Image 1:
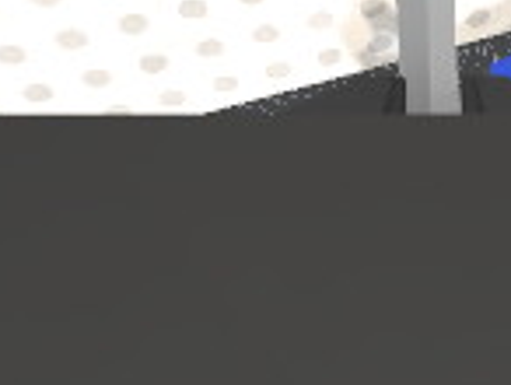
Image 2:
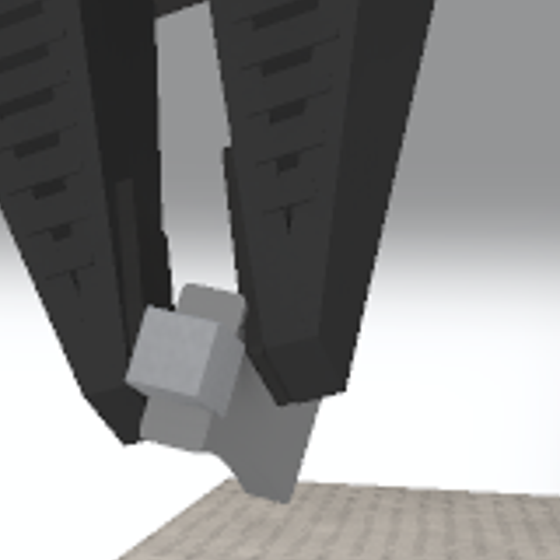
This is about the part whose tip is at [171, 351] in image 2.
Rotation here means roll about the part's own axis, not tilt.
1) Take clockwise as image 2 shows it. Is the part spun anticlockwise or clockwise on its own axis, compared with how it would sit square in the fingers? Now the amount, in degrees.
27° clockwise
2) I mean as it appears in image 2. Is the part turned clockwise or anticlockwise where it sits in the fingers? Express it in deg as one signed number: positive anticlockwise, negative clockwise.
-27
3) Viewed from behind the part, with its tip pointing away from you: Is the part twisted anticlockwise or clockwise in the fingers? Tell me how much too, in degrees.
27° anticlockwise
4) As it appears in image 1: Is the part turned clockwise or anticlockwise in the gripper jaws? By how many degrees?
27° anticlockwise
